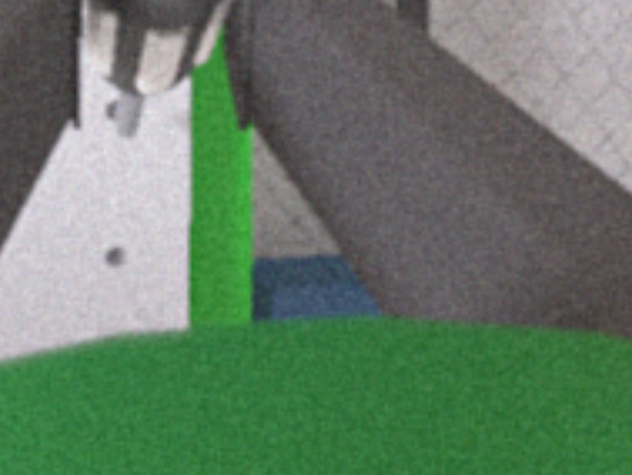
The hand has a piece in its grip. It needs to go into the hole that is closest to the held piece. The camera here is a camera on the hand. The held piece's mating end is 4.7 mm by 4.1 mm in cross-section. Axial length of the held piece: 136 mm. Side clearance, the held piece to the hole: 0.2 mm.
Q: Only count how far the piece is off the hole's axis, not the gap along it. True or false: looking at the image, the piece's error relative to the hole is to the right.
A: False
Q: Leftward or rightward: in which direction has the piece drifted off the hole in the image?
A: Leftward
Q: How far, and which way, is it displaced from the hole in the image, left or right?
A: 1 mm left
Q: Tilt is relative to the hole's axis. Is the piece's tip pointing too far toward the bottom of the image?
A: Yes
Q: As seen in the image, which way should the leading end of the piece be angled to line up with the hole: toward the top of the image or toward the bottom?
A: top
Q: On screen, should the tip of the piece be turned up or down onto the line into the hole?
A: up
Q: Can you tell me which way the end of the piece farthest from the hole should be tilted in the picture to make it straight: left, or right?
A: Right
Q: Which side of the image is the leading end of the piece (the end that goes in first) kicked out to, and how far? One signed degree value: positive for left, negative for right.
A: -13.9°
